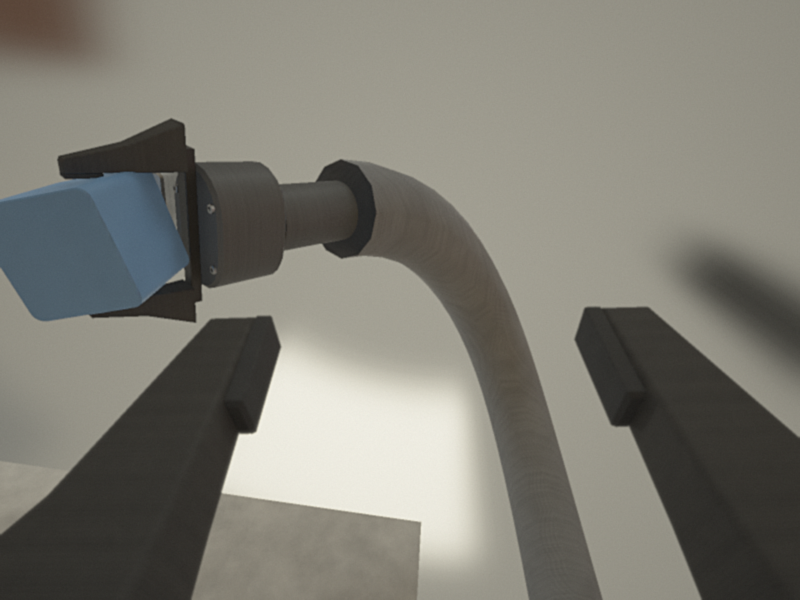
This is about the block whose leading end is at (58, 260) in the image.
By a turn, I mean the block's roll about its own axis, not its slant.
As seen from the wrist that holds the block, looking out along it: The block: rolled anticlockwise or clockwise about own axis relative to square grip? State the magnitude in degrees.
19 deg clockwise
